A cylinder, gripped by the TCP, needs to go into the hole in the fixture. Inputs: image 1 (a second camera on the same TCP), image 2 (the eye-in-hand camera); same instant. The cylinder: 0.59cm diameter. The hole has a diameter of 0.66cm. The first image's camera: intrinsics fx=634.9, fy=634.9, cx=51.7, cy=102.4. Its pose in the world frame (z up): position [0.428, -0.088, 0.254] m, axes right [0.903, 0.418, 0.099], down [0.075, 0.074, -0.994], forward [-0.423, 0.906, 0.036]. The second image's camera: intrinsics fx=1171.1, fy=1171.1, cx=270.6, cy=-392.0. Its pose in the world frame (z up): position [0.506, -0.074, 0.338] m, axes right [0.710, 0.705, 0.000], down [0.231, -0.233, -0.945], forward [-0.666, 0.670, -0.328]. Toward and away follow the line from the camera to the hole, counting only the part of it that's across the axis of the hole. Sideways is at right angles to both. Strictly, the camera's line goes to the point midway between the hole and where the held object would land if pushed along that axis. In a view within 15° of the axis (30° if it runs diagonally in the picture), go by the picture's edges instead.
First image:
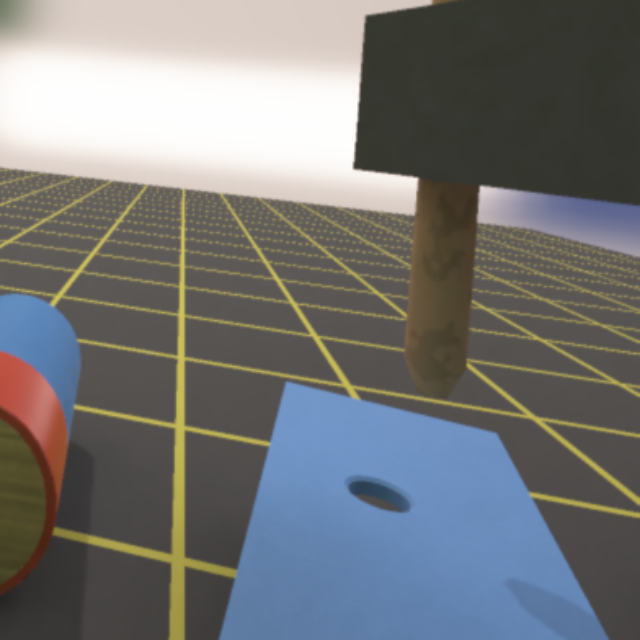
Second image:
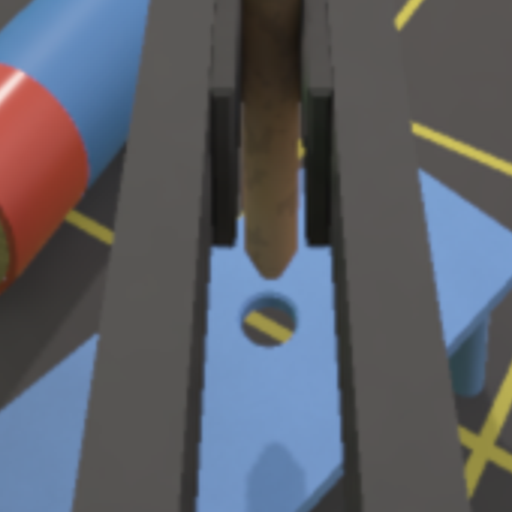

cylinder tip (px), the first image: (431, 393)
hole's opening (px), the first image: (379, 493)
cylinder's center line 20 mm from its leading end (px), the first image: (445, 211)
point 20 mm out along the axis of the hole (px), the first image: (392, 321)
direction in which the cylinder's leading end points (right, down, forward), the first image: [-0.10, 0.99, -0.04]
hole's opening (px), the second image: (268, 318)
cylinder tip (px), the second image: (271, 268)
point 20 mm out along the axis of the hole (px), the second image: (268, 184)
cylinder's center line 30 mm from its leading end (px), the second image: (271, 41)
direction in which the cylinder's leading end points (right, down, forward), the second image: [0.00, 0.94, 0.33]
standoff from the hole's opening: 13.8 mm
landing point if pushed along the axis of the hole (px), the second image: (271, 362)
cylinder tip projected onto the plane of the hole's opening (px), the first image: (422, 521)

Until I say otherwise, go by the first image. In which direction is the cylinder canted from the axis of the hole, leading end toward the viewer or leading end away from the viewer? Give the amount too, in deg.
0.0°

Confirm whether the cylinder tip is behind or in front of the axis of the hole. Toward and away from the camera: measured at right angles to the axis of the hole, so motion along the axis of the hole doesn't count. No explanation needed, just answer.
in front

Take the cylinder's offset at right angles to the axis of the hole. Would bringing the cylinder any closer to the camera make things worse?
Yes

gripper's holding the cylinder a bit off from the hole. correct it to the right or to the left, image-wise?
to the left

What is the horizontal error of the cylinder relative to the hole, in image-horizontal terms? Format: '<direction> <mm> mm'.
right 4.4 mm

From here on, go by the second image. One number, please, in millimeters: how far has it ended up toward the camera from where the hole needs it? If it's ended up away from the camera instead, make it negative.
+5.4 mm

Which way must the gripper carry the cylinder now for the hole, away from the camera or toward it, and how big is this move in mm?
Away from the camera, 5.4 mm.

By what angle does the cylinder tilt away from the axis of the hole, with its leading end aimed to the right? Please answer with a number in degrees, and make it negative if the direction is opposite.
0.0
